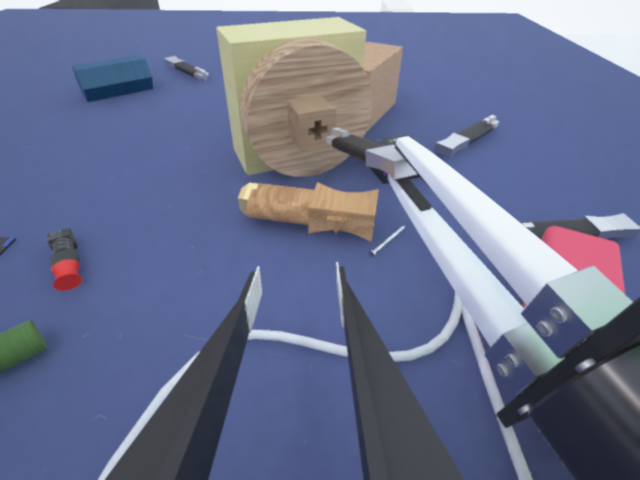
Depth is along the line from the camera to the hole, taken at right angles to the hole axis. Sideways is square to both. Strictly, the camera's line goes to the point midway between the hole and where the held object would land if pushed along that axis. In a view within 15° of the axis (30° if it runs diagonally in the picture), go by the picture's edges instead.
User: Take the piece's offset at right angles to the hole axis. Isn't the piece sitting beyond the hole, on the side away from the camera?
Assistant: Yes

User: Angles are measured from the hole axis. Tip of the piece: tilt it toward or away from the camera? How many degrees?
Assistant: Toward, 13°

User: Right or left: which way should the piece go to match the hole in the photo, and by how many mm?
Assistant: Left, 4.4 mm
